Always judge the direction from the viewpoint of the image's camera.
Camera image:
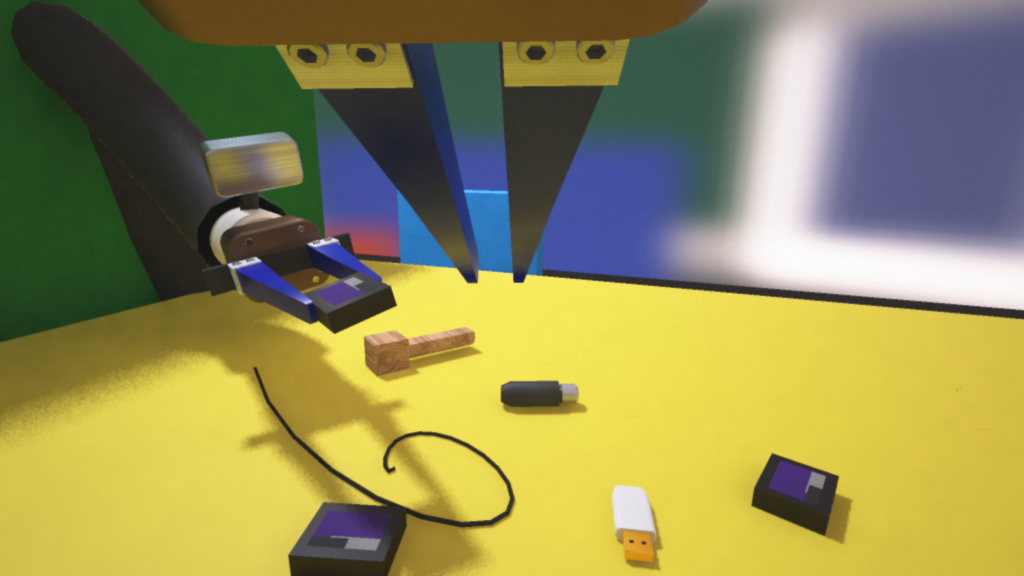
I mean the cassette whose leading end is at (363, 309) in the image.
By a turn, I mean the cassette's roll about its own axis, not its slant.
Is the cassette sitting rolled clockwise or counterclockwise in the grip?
counterclockwise
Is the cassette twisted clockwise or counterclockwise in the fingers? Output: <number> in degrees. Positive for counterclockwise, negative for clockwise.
4
